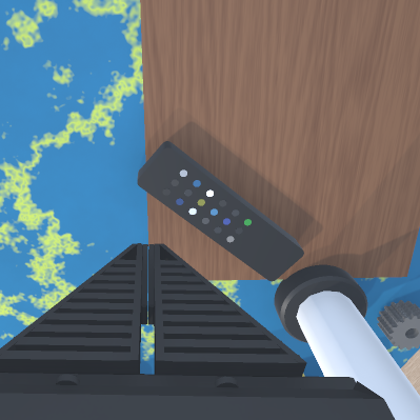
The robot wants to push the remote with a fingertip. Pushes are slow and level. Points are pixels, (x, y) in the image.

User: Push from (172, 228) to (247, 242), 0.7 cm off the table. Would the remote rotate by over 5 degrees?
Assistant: Yes.
